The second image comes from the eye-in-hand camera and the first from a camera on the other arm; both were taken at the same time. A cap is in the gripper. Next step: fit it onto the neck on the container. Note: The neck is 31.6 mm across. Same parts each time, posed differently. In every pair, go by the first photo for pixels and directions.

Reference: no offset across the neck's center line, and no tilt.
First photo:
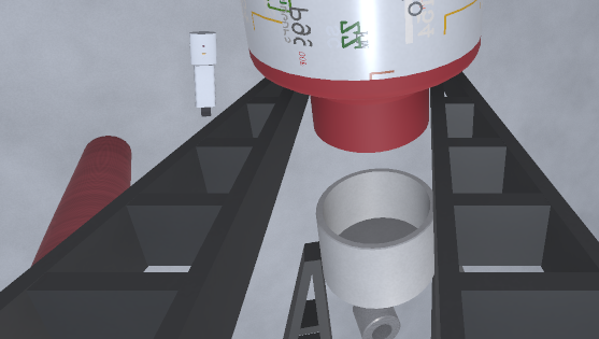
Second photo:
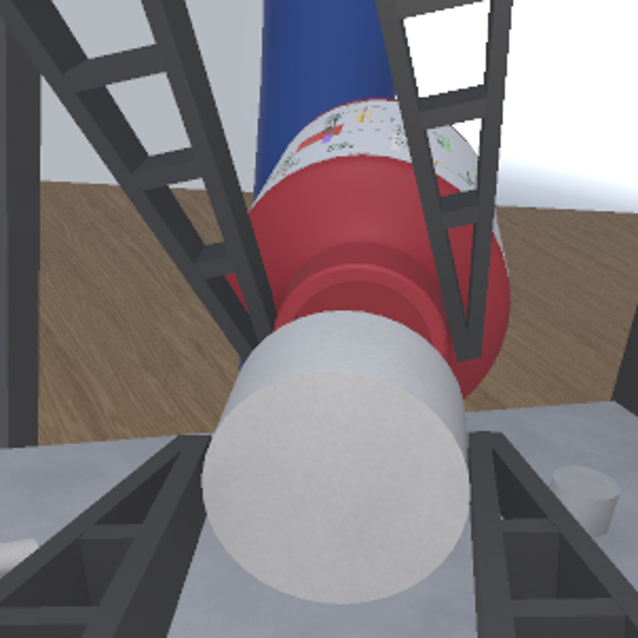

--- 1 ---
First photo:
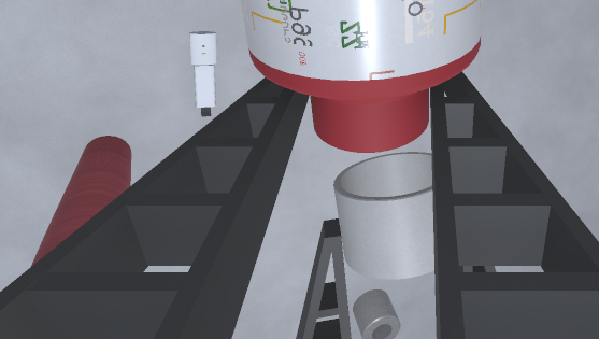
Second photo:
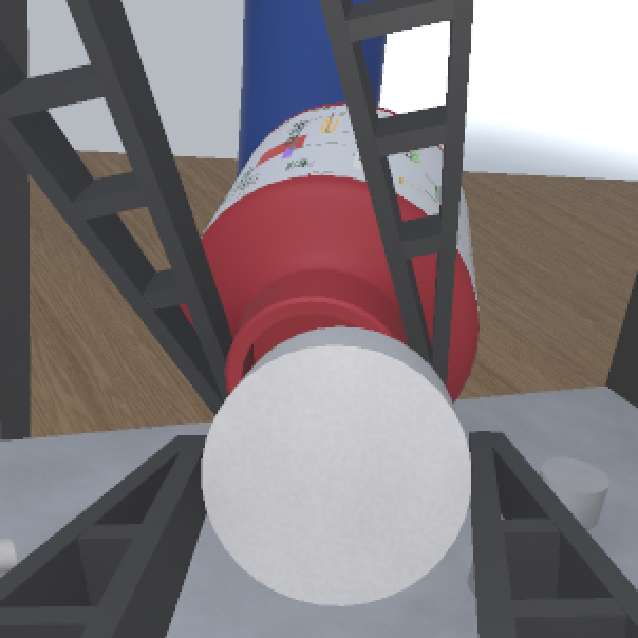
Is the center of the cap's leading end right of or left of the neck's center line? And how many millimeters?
Right, 5.8 mm
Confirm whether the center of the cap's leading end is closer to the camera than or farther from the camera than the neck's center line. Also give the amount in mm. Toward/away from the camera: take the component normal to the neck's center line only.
Farther, 1.4 mm
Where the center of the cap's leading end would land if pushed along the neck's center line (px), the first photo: (392, 117)

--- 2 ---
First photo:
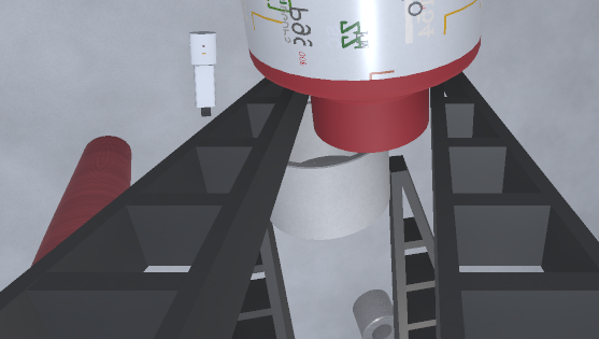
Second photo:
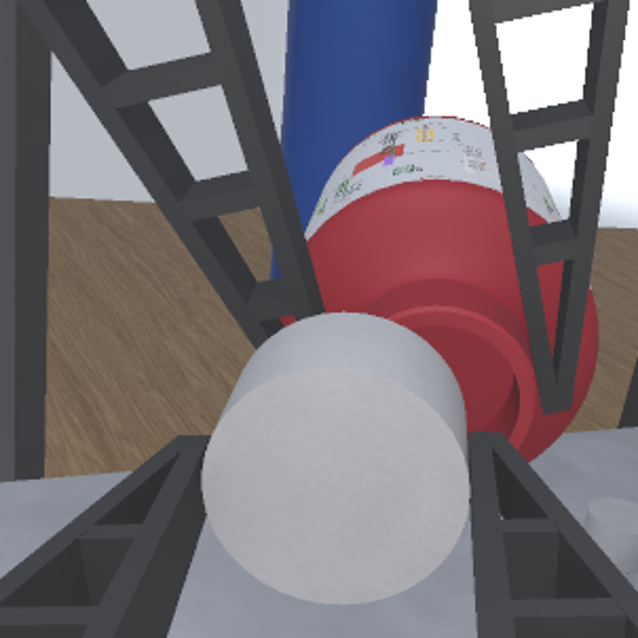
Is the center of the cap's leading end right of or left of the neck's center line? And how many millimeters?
Left, 13.7 mm
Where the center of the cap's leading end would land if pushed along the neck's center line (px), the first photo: (321, 122)

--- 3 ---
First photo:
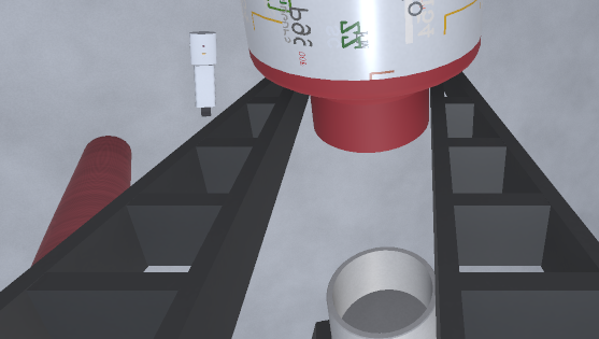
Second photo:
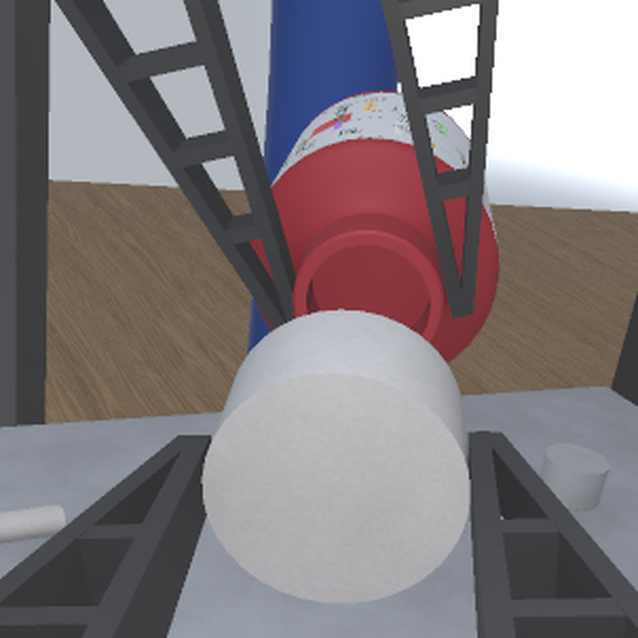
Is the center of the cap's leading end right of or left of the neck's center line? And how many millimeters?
Right, 0.4 mm
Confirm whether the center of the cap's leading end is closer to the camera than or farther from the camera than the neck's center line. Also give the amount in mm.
Closer, 3.1 mm
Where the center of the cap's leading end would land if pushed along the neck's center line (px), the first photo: (373, 126)

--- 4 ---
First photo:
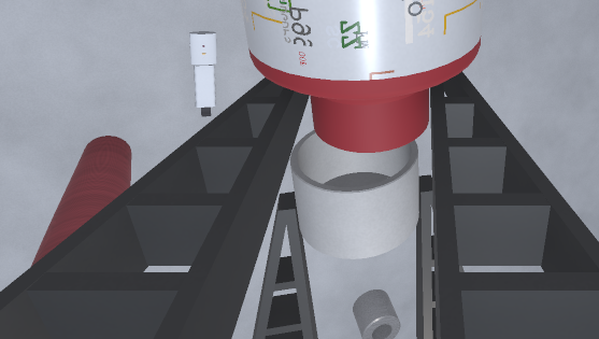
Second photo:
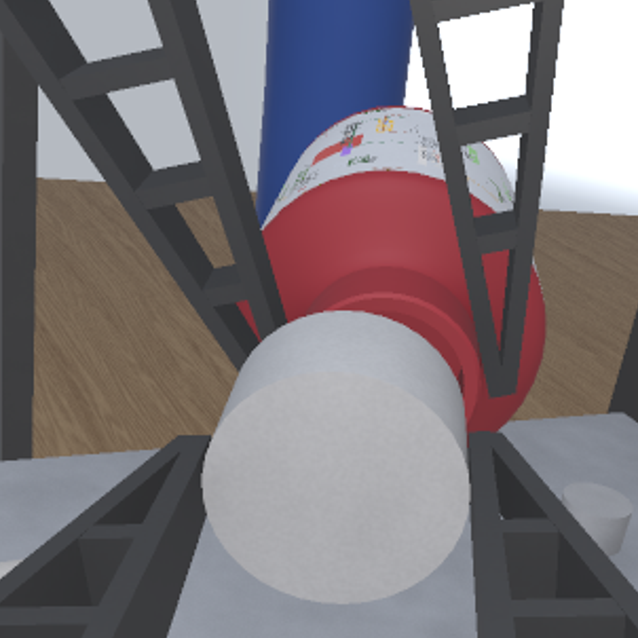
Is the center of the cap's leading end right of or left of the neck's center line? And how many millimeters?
Left, 5.3 mm
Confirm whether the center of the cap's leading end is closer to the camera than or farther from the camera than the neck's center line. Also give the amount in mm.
Farther, 1.0 mm
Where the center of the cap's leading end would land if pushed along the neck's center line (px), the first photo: (352, 120)

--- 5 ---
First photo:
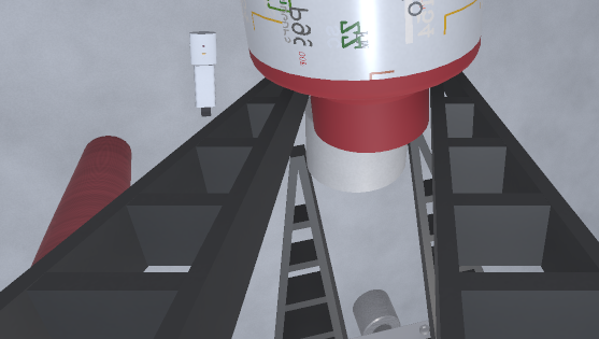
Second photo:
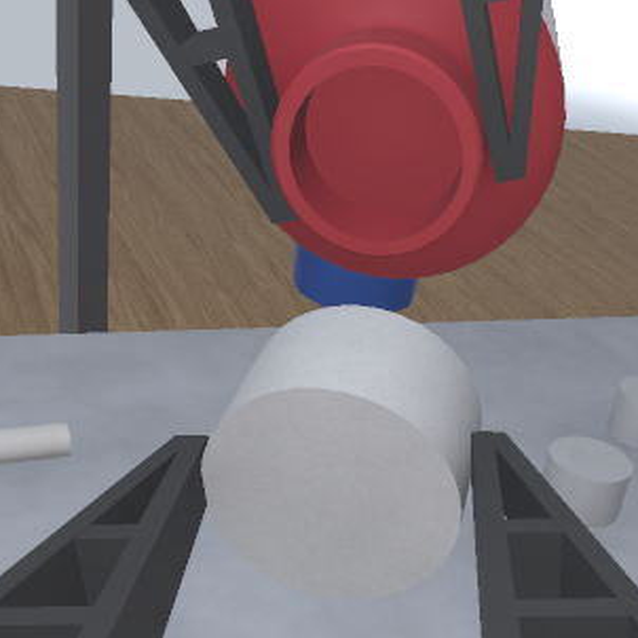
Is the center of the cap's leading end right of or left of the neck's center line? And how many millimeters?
Left, 3.8 mm
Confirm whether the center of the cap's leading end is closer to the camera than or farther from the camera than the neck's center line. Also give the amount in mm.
Farther, 34.6 mm
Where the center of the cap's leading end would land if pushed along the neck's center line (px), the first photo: (355, 67)
